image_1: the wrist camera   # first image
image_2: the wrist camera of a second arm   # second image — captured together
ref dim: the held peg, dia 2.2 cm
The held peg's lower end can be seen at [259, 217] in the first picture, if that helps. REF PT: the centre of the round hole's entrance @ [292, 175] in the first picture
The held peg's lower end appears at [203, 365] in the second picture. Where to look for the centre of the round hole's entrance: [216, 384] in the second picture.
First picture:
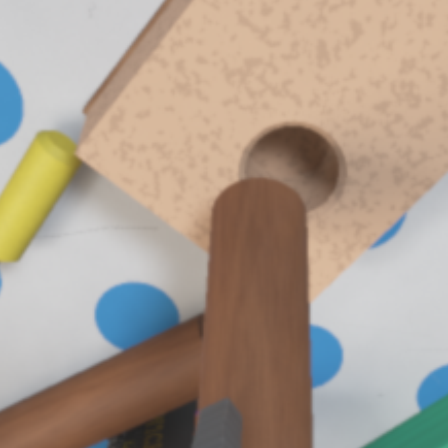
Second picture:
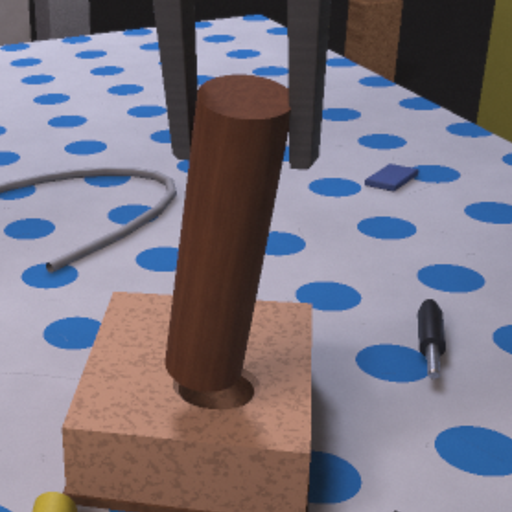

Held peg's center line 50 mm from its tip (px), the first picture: [256, 385]
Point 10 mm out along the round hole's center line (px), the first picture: [294, 194]
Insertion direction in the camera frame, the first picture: [-0.05, -0.67, 0.74]
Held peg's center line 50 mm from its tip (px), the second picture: [225, 224]
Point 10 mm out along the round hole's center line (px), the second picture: [216, 356]
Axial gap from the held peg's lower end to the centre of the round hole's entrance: 12.3 mm
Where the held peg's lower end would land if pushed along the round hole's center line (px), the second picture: [202, 400]
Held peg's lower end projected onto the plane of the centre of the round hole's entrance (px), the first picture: [258, 192]
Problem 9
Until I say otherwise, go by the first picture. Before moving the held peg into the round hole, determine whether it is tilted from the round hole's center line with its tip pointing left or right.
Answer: Right
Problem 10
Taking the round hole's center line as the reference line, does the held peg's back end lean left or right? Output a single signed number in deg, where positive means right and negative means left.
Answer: -2.6
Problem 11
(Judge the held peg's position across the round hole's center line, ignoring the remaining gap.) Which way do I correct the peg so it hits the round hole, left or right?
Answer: right
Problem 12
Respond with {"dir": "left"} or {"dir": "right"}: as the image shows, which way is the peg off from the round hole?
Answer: {"dir": "left"}
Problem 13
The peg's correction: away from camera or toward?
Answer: Toward the camera.
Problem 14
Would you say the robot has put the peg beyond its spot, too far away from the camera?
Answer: Yes
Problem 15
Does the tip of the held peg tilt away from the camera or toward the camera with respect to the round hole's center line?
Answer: Toward
